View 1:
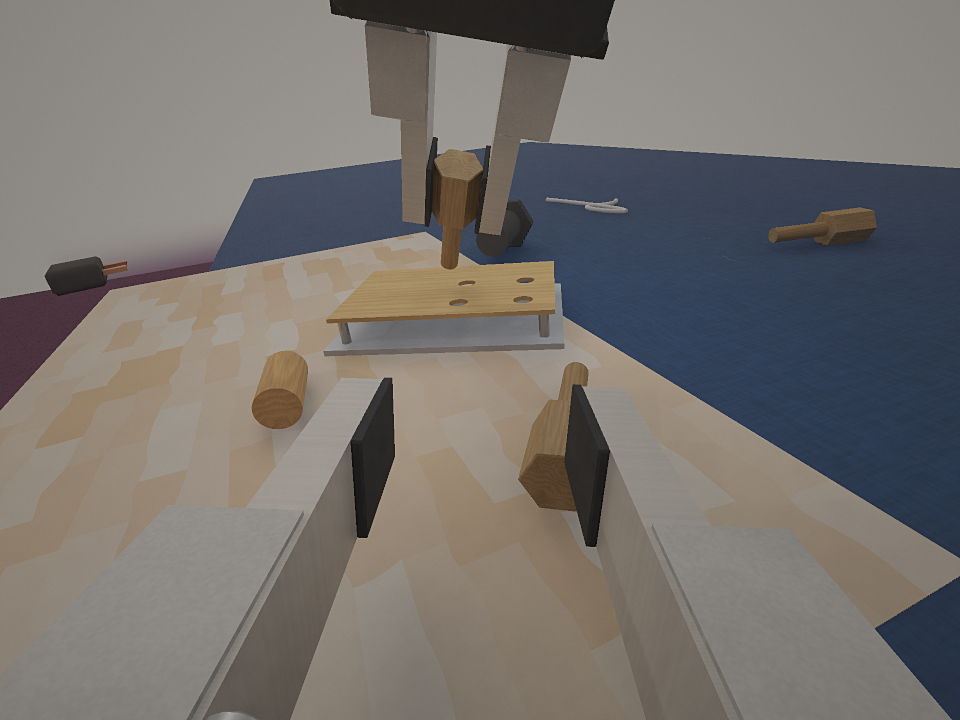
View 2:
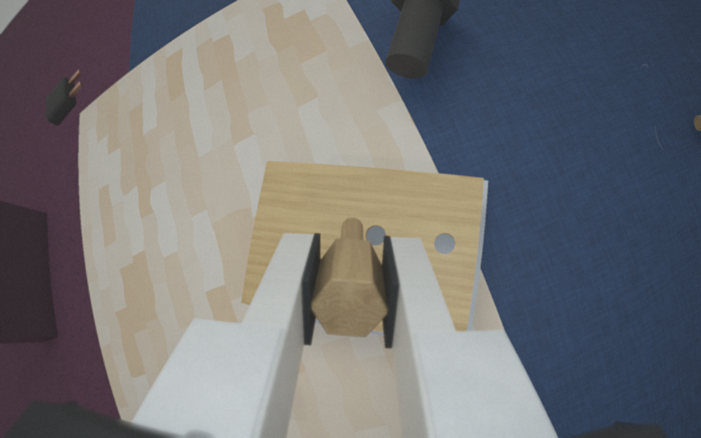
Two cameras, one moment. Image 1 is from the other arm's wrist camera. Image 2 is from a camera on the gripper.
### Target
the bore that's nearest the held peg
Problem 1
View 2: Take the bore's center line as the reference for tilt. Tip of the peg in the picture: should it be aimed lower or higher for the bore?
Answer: lower

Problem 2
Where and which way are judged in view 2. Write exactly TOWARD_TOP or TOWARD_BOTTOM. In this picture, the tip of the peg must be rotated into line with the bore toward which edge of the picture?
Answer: TOWARD_BOTTOM

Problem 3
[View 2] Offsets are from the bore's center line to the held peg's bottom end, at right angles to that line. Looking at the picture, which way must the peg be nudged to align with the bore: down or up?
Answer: Down

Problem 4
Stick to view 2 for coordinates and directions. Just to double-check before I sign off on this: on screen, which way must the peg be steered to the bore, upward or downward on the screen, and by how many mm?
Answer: Downward, 2 mm

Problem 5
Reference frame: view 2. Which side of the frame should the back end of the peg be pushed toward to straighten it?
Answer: Left

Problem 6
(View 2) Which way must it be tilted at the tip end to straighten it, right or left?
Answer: right

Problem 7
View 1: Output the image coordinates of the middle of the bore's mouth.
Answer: (466, 283)

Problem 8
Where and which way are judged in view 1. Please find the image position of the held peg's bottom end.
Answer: (449, 262)

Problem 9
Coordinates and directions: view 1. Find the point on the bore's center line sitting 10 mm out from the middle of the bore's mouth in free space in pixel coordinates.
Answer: (464, 265)

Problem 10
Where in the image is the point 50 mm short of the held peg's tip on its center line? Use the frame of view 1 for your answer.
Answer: (456, 190)

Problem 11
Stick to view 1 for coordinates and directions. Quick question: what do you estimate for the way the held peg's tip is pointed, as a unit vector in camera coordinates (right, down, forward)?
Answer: [-0.12, 0.51, 0.85]

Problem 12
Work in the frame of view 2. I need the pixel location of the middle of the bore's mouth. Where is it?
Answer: (375, 235)

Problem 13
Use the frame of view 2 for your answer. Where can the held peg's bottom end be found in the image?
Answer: (352, 227)

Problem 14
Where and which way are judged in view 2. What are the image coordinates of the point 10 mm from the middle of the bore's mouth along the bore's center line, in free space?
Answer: (371, 232)

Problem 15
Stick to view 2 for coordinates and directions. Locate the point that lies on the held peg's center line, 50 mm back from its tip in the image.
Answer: (350, 285)

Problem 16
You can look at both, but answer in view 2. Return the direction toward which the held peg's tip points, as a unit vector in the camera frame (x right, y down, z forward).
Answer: [0.02, -0.35, 0.94]

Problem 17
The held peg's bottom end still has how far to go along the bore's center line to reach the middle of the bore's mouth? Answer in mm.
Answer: 12 mm

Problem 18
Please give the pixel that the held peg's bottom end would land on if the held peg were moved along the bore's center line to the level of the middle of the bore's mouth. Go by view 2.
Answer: (358, 231)

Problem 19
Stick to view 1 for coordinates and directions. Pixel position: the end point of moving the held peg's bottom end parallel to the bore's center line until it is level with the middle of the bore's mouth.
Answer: (451, 283)
